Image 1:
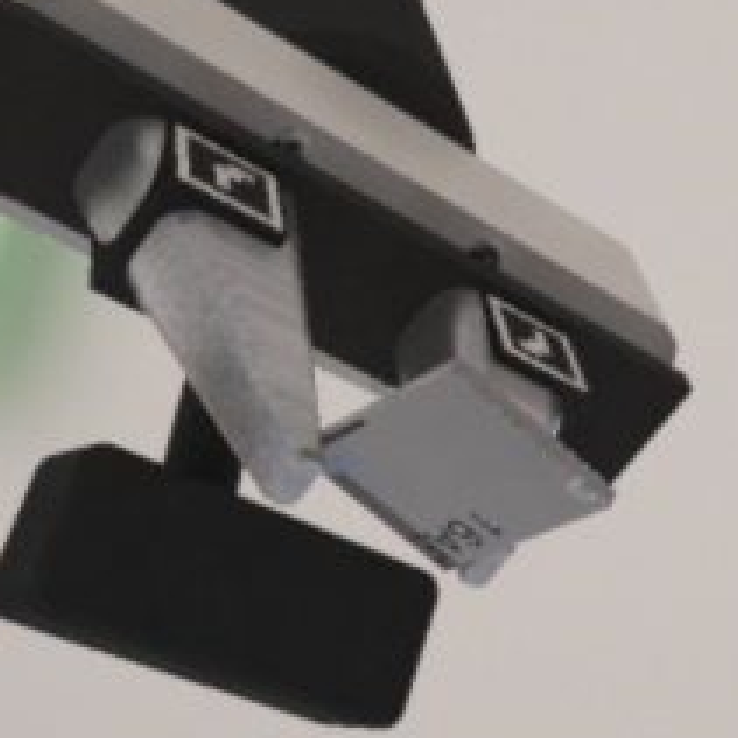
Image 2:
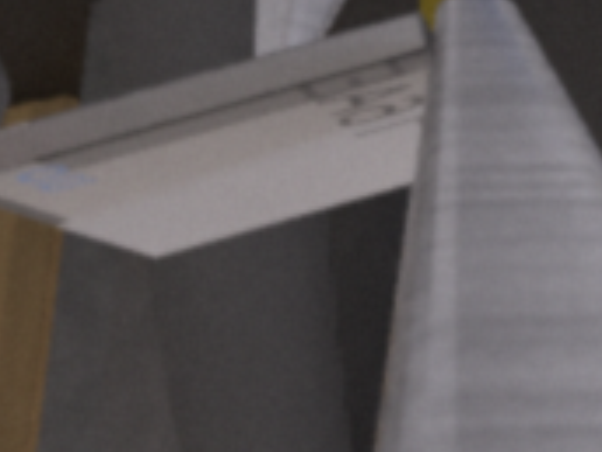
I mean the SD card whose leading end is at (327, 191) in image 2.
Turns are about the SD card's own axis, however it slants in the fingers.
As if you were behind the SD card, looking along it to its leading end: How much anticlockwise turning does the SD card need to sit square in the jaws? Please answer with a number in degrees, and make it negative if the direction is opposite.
-15
